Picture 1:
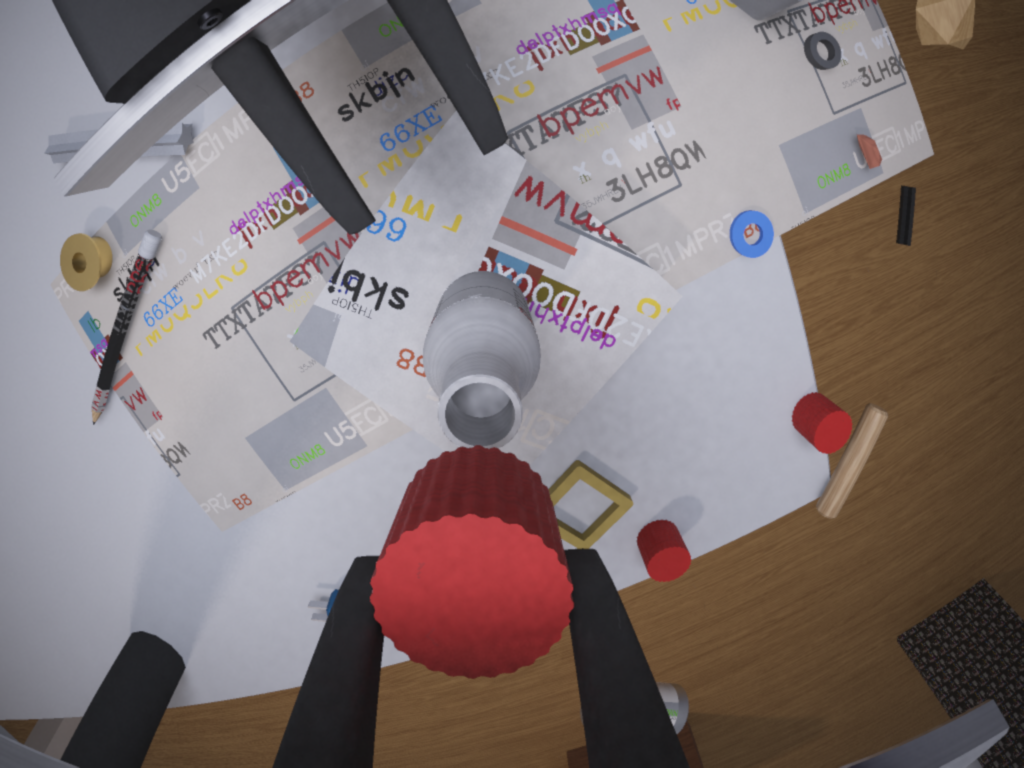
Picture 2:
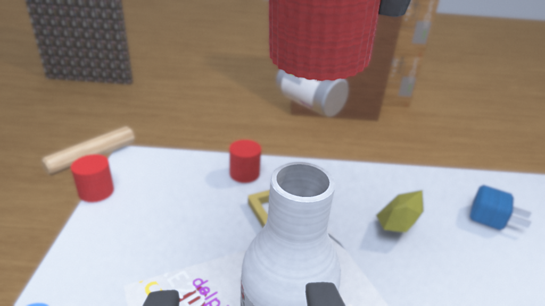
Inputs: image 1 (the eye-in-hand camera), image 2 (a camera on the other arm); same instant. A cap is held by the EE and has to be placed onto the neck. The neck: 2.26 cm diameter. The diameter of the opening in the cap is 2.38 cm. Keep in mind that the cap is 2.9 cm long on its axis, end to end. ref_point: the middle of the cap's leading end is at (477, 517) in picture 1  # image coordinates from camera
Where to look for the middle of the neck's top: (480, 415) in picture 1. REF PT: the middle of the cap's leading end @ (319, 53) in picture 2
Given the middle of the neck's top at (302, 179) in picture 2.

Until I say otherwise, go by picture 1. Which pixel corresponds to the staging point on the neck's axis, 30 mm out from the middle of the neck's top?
(478, 474)
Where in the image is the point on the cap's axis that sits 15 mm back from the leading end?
(474, 556)
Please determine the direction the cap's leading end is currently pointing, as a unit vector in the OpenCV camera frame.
[-0.03, -0.20, 0.98]
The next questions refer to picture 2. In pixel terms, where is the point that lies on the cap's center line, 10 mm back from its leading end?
(322, 19)
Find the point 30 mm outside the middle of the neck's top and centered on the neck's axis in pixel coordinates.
(313, 102)
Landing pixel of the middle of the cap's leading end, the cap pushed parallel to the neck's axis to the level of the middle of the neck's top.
(303, 179)
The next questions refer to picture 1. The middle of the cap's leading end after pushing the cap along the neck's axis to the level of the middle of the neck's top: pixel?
(480, 415)
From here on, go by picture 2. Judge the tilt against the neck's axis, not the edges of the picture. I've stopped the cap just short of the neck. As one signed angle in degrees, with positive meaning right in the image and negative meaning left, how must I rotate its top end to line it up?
2°
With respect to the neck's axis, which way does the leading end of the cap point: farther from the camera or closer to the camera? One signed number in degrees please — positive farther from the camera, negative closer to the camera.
10
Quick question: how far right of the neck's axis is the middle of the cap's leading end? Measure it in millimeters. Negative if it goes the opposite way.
0.0
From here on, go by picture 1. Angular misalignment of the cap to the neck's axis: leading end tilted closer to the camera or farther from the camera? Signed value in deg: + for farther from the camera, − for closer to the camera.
10
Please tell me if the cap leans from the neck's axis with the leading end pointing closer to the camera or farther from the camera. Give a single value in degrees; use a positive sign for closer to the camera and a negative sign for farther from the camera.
-10
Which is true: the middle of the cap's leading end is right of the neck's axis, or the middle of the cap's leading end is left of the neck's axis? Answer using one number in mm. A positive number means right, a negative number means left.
0.0
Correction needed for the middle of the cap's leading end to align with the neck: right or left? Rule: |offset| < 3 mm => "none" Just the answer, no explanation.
none
